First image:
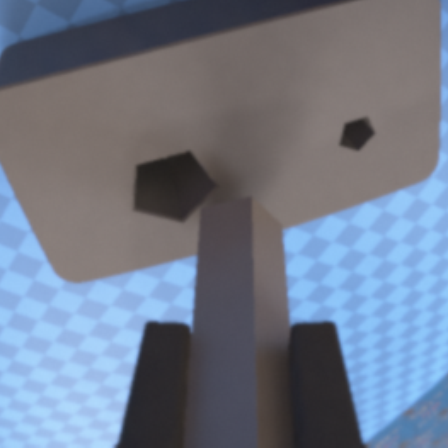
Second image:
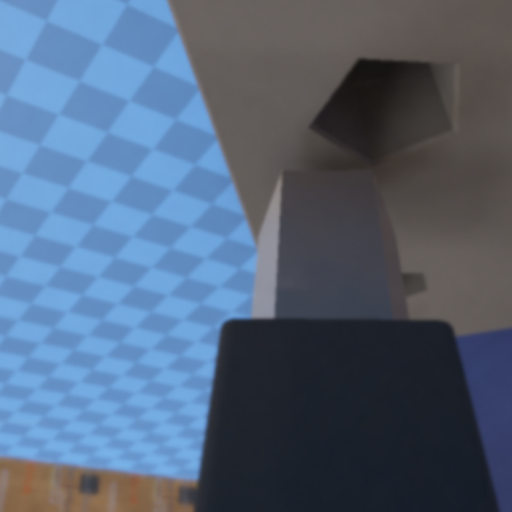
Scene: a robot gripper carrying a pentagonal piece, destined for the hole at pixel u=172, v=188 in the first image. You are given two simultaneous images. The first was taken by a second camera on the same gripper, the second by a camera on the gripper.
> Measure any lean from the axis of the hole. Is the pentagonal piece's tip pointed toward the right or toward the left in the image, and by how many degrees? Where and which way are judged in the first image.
Toward the right, 15°
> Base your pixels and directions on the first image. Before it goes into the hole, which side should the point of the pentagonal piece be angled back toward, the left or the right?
It should be angled back toward the left.
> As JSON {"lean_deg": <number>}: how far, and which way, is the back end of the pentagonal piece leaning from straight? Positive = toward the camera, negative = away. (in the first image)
{"lean_deg": -4}
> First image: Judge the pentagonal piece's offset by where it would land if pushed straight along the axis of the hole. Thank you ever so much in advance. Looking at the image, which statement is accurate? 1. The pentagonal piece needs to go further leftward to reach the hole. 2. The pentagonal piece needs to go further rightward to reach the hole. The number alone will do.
1
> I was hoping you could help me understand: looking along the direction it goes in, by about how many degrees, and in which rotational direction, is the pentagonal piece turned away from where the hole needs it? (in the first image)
10° counterclockwise
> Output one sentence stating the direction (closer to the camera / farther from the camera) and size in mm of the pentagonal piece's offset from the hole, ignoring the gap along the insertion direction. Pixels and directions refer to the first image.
The pentagonal piece is 12.3 mm farther from the camera.
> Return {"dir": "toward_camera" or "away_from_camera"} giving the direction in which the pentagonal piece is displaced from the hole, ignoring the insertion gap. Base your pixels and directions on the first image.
{"dir": "away_from_camera"}
